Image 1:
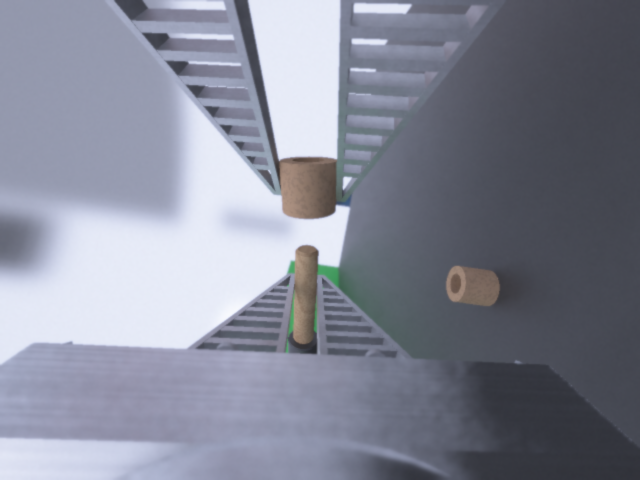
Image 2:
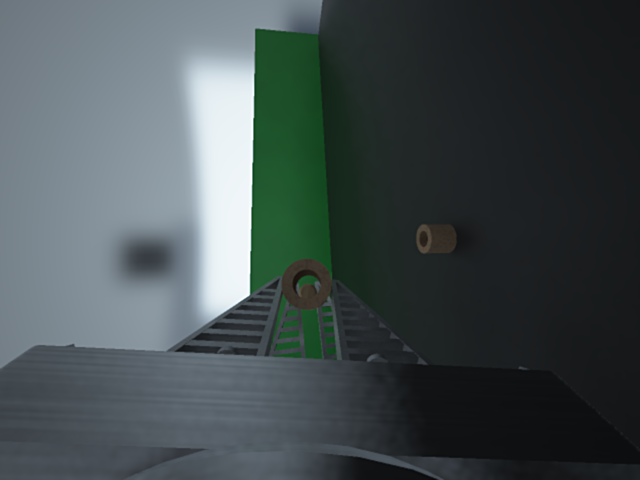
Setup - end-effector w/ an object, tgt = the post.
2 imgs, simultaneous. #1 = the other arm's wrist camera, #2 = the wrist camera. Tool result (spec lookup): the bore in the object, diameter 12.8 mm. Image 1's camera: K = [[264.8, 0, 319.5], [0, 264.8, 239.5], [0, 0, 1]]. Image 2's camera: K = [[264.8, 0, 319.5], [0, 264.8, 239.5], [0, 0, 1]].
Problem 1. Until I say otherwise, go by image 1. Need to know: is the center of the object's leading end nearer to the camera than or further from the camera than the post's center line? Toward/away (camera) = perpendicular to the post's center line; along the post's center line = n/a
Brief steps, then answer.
Leading end at [309, 210], post at [307, 248]
Gap along the axis ≈ 17.5 mm
Pushed straight on, it lands at [307, 247]
Its miss has a component of 1.5 px further from the camera
Scale that way ≈ 1.02 px/mm
Offset = 1.5 / 1.02 = 1.5 mm
Answer: further
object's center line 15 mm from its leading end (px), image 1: [308, 174]
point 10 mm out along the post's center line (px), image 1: [308, 228]
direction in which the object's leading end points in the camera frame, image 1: [0.00, 0.91, 0.41]
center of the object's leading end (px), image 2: [308, 287]
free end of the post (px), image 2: [308, 292]
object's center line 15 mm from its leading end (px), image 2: [307, 284]
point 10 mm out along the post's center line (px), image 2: [308, 291]
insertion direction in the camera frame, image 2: [-0.05, 0.26, 0.97]
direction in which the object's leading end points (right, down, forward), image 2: [0.00, 0.26, 0.96]
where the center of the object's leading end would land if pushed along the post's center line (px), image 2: [308, 290]
